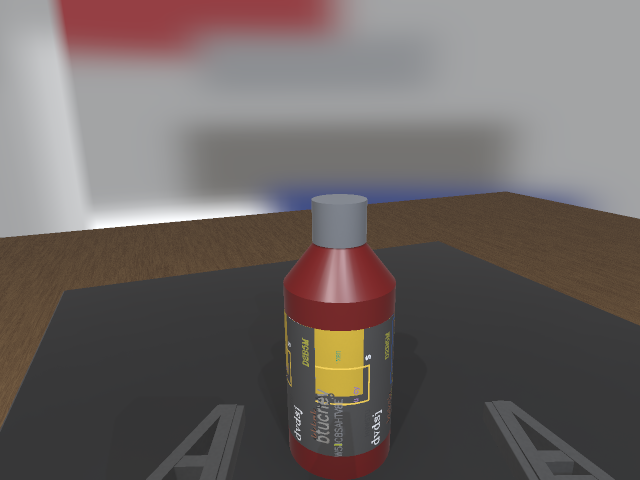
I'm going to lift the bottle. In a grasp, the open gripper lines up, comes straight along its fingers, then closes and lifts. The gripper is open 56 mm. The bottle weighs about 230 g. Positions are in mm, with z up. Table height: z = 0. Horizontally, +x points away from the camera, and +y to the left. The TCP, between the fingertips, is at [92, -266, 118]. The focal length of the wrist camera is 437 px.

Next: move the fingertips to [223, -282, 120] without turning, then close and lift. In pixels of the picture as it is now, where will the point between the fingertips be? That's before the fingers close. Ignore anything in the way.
[371, 244]

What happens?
A finger hits the bottle on the way in.
